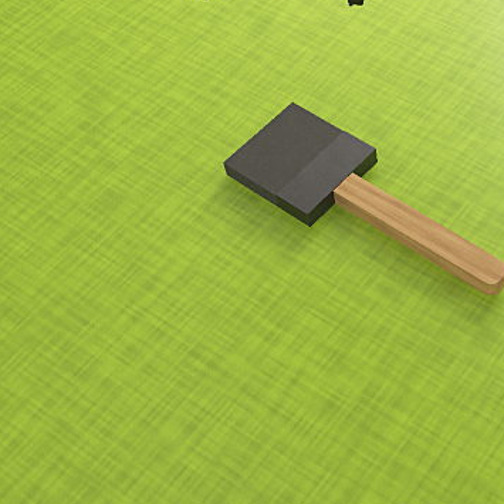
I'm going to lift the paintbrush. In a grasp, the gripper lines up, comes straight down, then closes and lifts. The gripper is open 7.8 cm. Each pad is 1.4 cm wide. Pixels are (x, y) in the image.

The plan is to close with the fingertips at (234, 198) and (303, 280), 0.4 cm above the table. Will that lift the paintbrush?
No.
